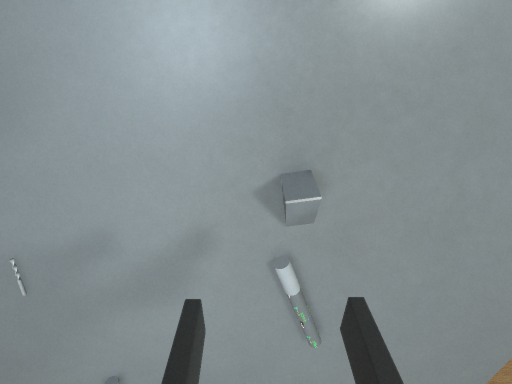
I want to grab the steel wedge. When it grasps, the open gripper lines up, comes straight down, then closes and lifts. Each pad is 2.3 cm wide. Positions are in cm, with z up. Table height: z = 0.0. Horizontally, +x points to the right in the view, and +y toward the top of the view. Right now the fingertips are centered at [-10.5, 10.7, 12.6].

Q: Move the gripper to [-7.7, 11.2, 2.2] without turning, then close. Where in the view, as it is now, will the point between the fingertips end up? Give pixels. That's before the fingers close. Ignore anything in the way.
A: [300, 183]

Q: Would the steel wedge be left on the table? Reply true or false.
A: false

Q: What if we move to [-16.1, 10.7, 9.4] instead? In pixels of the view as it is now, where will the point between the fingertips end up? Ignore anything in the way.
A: [163, 261]

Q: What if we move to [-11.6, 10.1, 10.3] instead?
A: [248, 283]

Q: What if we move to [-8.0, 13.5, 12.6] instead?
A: [340, 269]

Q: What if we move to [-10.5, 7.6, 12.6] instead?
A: [271, 353]
